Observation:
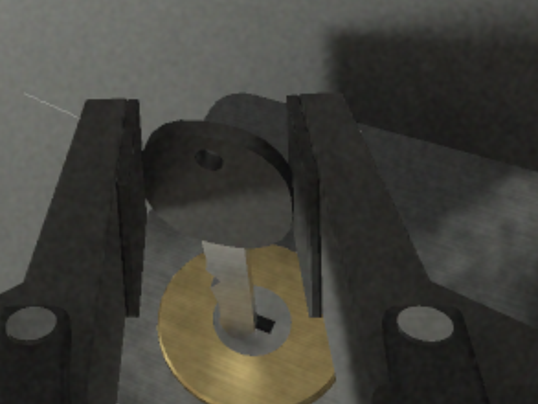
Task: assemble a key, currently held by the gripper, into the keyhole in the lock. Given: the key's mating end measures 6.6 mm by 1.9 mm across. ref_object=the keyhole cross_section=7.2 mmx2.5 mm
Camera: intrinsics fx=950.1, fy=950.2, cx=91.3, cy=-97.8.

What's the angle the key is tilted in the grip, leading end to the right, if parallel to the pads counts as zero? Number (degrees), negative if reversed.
4
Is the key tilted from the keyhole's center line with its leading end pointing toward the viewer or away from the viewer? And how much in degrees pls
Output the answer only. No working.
1 deg toward
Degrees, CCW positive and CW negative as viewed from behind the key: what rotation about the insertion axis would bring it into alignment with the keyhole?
-8°
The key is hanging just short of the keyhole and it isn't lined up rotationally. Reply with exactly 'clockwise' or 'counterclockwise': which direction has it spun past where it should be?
counterclockwise
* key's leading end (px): x=237, y=333
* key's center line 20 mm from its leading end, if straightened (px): x=230, y=252
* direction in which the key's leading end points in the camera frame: [0.17, 0.85, 0.51]
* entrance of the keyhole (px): x=251, y=319
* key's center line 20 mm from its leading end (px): x=225, y=250
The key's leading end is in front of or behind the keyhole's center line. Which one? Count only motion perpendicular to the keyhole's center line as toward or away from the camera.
in front
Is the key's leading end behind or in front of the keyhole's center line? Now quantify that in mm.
2.4 mm in front
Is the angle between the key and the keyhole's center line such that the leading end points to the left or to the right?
right
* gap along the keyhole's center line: 0.2 mm
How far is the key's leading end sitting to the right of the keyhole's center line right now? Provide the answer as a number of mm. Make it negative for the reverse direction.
-2.5
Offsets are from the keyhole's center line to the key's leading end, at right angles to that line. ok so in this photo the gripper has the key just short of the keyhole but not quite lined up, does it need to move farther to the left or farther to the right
farther to the right
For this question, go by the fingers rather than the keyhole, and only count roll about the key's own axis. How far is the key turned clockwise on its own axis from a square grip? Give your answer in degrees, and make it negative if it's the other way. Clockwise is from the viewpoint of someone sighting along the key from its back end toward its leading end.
17
